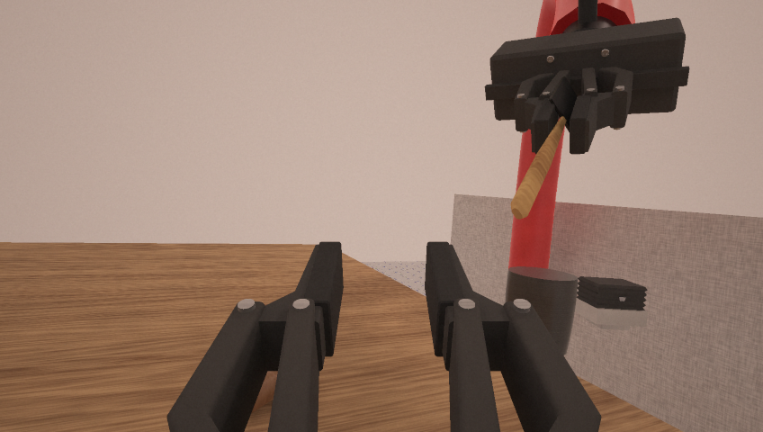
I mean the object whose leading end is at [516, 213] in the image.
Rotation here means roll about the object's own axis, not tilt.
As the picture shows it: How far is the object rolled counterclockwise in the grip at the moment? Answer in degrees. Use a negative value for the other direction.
28.1
